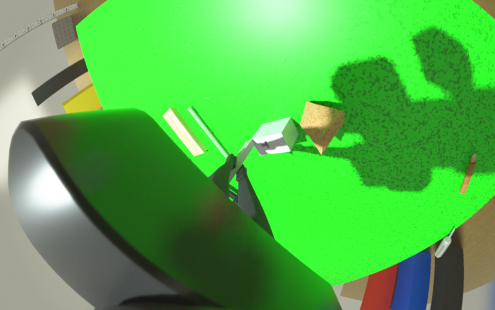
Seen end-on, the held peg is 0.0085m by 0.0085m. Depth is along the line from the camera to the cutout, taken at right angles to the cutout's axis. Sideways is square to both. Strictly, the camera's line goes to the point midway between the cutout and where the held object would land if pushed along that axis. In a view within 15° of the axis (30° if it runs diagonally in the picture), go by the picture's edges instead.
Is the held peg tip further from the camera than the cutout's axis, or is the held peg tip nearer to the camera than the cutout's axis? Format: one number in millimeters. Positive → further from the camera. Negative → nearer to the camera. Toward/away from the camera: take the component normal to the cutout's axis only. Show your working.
Tip at (249, 142), cutout at (264, 145)
Gap along the axis ≈ 1.3 mm
Pushed straight in, it lands at (250, 142)
Its miss has a component of 5.9 px further from the camera
Scale that way ≈ 0.65 px/mm
Offset = 5.9 / 0.65 = 9.1 mm
Answer: 9.1
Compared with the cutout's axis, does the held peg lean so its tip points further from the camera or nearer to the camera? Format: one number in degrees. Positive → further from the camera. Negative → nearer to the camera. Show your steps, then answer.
If it were straight, the held peg would be seen about 48° from end-on
It's seen about 49° from end-on
Its rear end leans 49 - 48 = 1° further from the camera, so its tip points nearer to the camera
Answer: -1
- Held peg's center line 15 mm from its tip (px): (243, 151)
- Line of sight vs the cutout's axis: 46°
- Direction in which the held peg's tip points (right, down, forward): [0.45, -0.66, 0.60]
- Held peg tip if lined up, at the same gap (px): (264, 145)
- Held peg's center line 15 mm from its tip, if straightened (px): (243, 151)
